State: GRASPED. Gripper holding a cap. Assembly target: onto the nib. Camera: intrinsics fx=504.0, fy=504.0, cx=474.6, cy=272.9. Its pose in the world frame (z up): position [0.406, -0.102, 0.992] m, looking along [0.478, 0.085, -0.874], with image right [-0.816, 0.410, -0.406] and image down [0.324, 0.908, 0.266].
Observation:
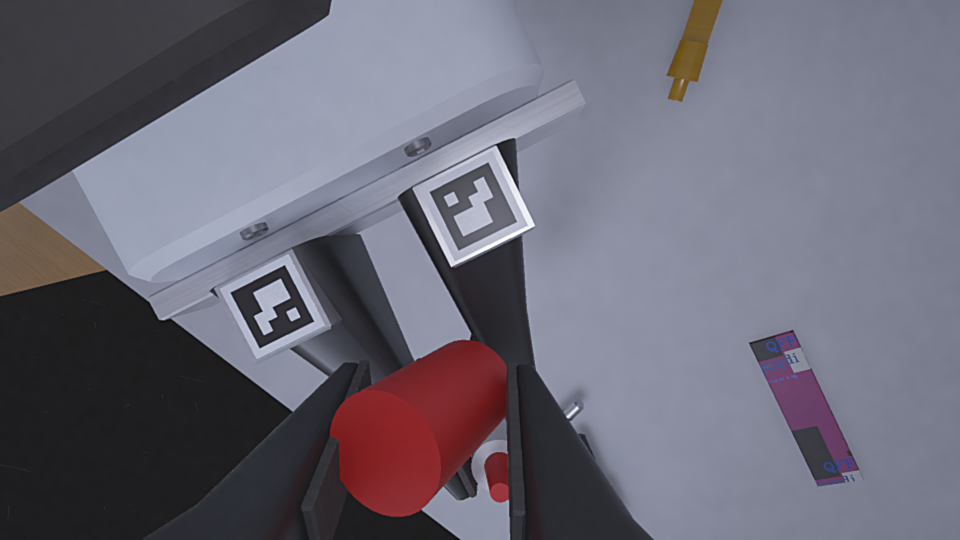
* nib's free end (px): [500, 493]
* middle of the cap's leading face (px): [469, 385]
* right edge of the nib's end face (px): [510, 493]
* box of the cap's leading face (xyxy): [428, 339, 513, 430]
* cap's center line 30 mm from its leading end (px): [383, 452]
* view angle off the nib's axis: 30°
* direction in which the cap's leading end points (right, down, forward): [0.39, -0.11, 0.91]
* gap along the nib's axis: 3.3 mm
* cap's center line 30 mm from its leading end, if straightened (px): [458, 458]
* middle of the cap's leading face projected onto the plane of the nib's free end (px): [470, 379]

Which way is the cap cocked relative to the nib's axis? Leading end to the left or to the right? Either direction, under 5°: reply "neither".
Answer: right

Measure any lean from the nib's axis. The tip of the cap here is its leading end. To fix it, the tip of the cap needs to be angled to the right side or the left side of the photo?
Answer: It needs to be angled to the left side.

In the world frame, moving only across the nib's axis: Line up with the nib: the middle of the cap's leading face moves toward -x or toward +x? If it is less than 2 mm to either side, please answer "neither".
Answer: +x

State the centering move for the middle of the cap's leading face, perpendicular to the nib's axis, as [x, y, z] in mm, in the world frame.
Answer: [3.8, 24.5, 1.7]

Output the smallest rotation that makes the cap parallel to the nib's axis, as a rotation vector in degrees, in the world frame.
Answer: [-7, -20, -3]

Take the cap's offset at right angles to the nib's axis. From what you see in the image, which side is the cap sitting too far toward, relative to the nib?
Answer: The left

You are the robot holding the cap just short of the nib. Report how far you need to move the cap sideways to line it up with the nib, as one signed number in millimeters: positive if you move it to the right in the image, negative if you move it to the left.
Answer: +7.0 mm

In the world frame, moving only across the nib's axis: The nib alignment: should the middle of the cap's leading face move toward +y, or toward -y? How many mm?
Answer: +y, 24.5 mm

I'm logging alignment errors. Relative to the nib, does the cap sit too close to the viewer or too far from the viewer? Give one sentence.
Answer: It sits too close to the viewer.

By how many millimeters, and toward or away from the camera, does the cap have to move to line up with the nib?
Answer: 23.8 mm away from the camera.

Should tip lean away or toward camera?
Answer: away

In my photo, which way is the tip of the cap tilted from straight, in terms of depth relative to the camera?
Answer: Toward the camera
